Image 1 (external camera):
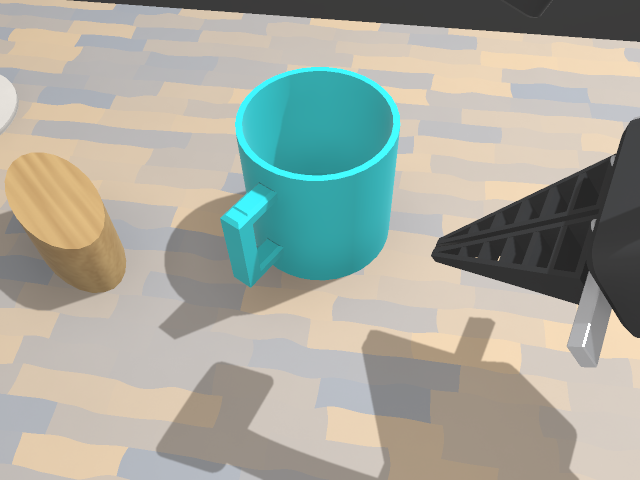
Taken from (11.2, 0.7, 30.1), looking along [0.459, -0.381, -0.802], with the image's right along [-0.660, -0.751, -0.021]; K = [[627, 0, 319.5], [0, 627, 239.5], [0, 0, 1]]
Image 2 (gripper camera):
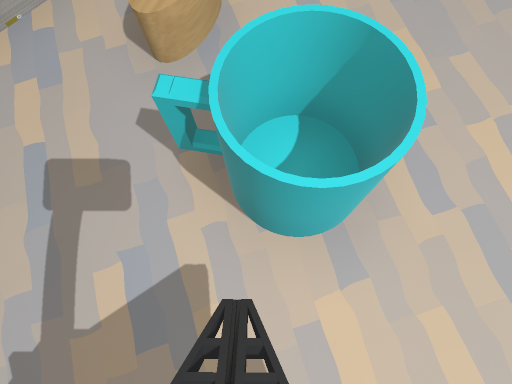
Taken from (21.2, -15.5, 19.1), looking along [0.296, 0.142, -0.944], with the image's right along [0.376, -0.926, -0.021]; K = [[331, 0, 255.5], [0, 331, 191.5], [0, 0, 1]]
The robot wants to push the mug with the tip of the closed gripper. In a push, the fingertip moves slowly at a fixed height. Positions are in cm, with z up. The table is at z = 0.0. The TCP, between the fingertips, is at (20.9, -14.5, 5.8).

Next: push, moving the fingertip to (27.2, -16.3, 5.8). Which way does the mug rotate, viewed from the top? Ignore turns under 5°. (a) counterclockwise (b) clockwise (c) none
a

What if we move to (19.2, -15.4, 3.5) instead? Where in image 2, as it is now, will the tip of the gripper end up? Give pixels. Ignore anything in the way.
(242, 350)

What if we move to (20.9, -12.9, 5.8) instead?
(197, 286)
